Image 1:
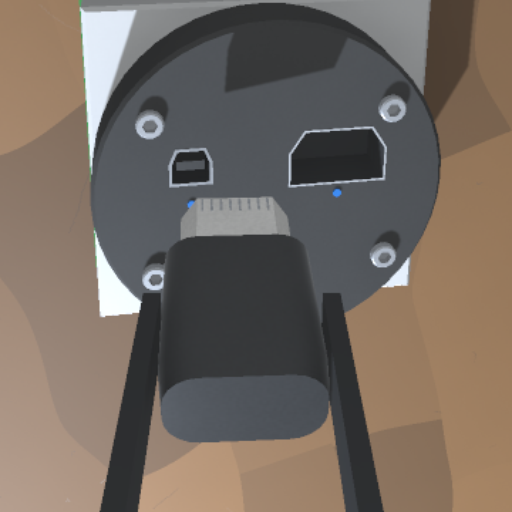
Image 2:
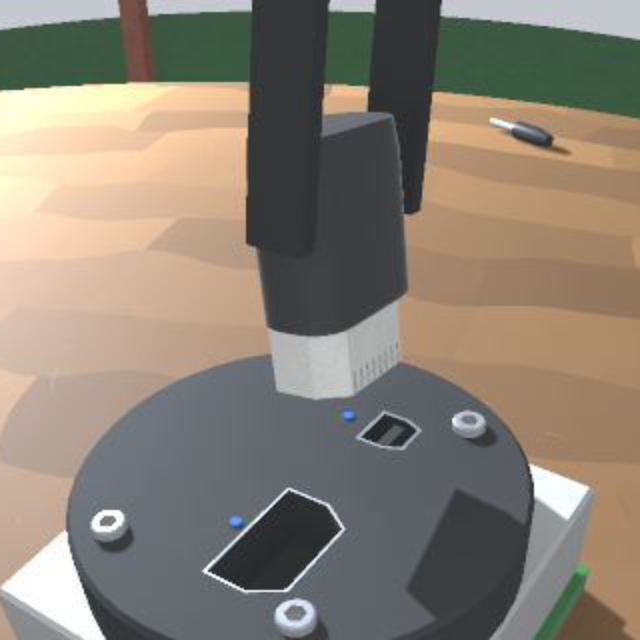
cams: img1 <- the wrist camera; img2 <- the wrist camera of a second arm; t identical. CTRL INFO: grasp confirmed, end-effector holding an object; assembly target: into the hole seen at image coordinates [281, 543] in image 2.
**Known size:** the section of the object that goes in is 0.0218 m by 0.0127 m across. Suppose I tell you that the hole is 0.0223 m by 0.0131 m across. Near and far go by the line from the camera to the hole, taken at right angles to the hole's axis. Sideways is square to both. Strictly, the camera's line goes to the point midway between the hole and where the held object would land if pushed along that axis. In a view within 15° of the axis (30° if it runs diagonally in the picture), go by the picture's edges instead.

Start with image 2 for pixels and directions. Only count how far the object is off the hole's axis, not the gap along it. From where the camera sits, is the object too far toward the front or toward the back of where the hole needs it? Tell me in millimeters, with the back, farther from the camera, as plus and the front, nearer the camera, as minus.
+23.7 mm
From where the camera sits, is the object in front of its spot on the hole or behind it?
behind
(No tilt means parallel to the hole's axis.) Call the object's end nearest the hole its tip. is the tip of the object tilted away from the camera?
no
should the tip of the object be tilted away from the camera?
yes
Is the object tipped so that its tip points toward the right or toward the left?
Its tip points toward the right.
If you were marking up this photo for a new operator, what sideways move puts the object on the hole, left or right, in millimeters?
Left, 12.5 mm
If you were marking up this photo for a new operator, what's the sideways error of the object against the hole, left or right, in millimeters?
Right, 12.5 mm
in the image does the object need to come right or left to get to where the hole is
left
